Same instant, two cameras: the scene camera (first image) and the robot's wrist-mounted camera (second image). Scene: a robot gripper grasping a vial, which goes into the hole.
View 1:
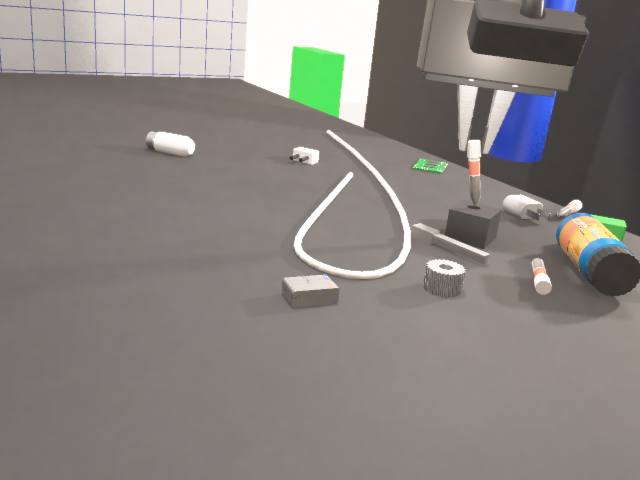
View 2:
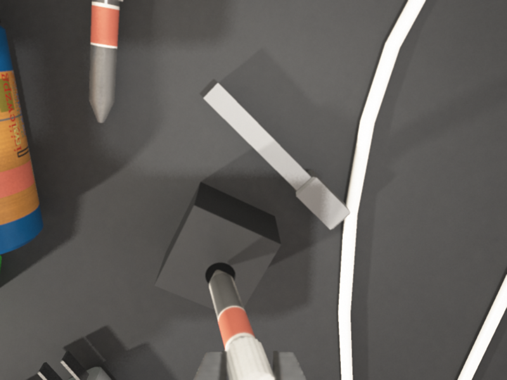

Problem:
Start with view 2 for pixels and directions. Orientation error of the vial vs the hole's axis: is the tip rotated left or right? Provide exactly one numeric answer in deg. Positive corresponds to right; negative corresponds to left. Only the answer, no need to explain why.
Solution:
-12

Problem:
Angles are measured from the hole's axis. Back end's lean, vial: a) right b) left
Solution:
a
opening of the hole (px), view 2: (220, 275)
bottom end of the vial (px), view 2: (217, 272)
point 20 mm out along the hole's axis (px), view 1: (477, 184)

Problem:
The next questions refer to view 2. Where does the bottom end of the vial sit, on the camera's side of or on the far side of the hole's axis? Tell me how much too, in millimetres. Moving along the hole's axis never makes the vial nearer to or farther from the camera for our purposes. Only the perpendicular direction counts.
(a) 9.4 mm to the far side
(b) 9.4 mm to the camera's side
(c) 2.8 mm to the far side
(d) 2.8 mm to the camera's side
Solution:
d

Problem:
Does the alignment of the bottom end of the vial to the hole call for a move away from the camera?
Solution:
yes
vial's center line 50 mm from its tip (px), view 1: (473, 147)
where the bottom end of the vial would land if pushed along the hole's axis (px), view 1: (475, 208)
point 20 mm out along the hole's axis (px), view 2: (218, 308)

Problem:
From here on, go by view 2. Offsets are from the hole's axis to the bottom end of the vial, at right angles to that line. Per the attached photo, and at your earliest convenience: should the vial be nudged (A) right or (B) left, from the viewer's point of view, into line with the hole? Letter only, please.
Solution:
A

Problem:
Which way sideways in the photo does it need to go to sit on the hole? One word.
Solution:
right
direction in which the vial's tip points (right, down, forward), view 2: [-0.24, -0.34, 0.91]
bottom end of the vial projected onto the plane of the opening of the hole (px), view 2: (218, 269)
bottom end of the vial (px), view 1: (475, 206)
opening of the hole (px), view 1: (473, 207)
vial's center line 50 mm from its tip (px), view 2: (250, 374)
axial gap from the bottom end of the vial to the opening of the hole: 2.3 mm

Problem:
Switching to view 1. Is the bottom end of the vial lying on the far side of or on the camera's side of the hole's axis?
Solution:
camera's side

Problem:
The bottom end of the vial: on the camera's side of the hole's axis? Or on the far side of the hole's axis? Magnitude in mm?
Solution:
camera's side, 2.7 mm
